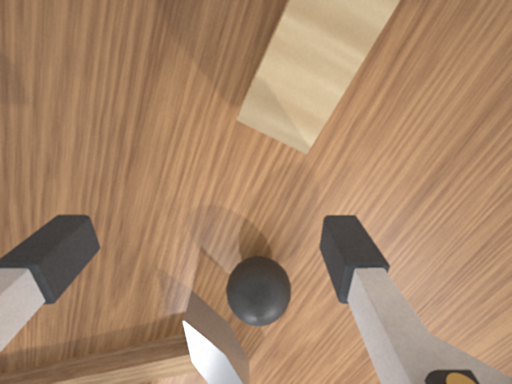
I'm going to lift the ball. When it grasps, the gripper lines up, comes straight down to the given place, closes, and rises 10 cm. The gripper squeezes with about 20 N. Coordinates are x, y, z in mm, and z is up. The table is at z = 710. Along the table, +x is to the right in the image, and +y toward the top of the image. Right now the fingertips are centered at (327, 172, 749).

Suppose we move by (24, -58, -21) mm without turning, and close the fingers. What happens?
It's held firmly, and lifts cleanly.

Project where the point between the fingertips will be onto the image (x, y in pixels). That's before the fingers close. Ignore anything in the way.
(272, 300)
